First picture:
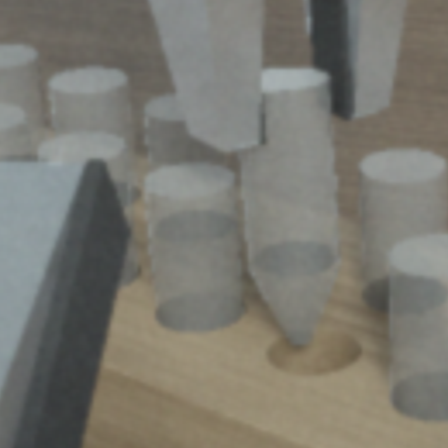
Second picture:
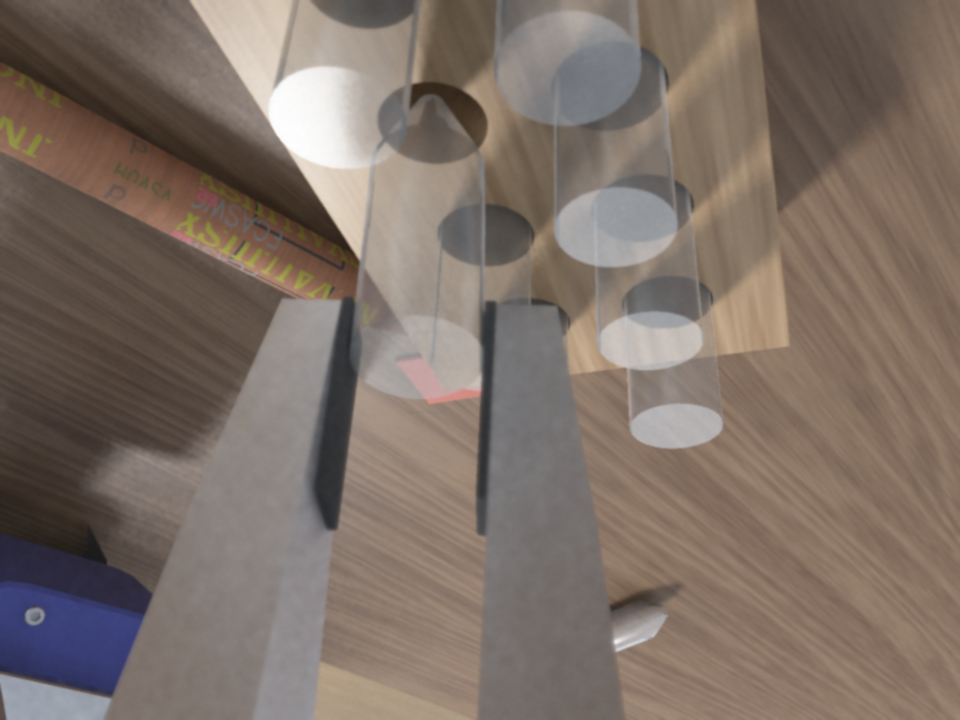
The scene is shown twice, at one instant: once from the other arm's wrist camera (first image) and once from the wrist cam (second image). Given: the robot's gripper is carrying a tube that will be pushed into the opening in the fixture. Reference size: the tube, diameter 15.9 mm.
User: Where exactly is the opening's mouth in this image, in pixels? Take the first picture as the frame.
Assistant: [314, 351]
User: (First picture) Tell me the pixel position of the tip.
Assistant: [300, 340]
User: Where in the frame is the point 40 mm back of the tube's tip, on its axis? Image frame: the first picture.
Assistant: [284, 124]
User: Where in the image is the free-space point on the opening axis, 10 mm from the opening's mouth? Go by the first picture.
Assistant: [311, 301]
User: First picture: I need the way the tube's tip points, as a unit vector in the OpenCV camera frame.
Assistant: [0.02, 0.94, 0.35]
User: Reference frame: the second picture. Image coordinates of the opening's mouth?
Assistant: [432, 124]
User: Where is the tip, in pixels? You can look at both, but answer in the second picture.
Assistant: [431, 105]
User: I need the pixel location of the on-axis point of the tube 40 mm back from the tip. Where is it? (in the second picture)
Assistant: [420, 309]
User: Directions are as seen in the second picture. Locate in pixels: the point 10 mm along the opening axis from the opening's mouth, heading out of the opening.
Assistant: [428, 173]
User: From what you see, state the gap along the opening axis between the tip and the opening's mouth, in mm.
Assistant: 0.4 mm
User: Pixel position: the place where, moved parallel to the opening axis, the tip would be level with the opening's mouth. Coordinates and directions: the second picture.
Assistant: [431, 103]
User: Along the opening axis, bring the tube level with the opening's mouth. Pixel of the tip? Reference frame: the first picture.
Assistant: [301, 342]
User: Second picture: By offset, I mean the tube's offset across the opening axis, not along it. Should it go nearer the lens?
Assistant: No
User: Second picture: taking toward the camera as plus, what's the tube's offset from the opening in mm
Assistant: +4.2 mm
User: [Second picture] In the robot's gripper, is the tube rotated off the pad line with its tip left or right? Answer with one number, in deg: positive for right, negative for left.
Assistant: -2.2
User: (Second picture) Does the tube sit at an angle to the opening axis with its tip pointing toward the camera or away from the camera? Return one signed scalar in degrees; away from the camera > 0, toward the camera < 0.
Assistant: 5.8
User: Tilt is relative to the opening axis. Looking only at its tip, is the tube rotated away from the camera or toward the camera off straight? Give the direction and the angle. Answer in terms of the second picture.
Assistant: Away from the camera, 5.8°
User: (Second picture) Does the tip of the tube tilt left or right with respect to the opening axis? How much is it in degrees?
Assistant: left, 1.5°
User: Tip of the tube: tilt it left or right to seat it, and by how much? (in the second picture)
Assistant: Right by 1.5°
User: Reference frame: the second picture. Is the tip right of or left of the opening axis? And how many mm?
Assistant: left, 0.5 mm
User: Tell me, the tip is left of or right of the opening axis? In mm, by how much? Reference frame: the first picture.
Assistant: left, 2.2 mm
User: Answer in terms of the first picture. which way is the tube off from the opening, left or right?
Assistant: left
